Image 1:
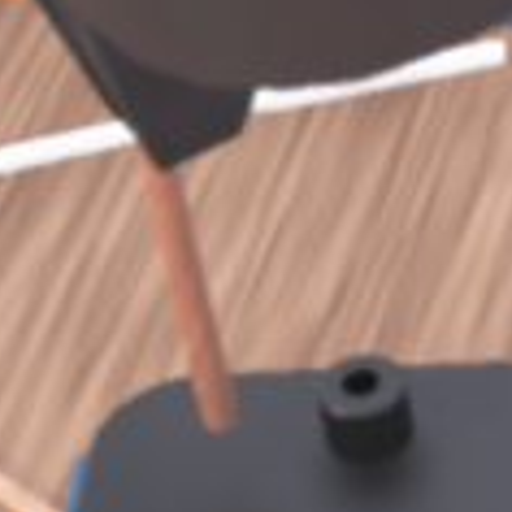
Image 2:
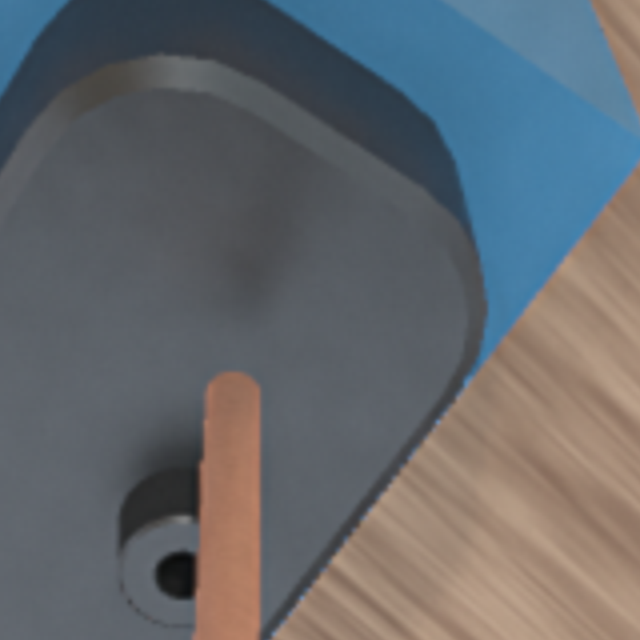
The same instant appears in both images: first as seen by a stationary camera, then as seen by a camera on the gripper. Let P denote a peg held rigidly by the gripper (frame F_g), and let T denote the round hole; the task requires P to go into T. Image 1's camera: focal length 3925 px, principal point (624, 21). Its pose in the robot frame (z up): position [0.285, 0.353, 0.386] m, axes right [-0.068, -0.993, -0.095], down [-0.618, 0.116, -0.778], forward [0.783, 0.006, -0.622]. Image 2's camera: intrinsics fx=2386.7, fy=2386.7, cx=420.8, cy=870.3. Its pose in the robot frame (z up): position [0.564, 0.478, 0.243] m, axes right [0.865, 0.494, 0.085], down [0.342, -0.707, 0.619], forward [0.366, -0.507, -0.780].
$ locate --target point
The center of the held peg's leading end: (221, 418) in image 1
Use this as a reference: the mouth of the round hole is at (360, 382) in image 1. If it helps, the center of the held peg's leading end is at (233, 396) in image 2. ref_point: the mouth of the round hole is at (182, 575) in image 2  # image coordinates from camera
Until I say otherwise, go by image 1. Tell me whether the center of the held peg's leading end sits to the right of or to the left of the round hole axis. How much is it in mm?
left, 16.1 mm
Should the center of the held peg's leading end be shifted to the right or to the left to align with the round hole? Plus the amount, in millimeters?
right, 16.1 mm
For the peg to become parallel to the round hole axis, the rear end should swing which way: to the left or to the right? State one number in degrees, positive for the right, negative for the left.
1
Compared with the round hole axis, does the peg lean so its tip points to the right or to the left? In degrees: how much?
right, 1°
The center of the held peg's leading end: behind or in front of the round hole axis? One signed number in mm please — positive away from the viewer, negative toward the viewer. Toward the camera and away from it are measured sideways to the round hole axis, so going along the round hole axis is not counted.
-1.4
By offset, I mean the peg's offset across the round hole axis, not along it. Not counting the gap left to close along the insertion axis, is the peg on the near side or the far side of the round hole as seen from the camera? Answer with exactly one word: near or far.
near
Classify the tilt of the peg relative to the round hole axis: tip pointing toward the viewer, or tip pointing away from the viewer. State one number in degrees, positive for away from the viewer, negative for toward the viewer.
2
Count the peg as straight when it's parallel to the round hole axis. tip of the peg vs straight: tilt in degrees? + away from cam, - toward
+2°
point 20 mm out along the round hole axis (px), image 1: (335, 251)
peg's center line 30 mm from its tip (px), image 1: (174, 227)
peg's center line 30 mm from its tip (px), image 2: (227, 603)
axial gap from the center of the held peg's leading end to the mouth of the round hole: 0.5 mm
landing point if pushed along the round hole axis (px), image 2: (233, 393)
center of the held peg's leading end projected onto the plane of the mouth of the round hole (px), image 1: (221, 421)
